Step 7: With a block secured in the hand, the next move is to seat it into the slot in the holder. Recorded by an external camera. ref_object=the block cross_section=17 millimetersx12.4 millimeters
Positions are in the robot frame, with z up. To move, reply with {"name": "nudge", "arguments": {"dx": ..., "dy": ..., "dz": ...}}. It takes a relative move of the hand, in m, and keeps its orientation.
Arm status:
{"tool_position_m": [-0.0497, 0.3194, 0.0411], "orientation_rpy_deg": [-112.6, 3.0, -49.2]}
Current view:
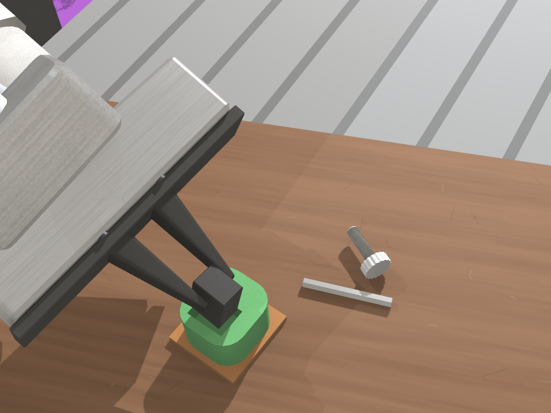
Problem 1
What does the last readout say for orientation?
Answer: [-112.6, 3.0, -49.2]
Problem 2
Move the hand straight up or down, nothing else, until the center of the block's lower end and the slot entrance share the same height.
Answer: {"name": "nudge", "arguments": {"dx": 0.0000, "dy": 0.0000, "dz": -0.0036}}
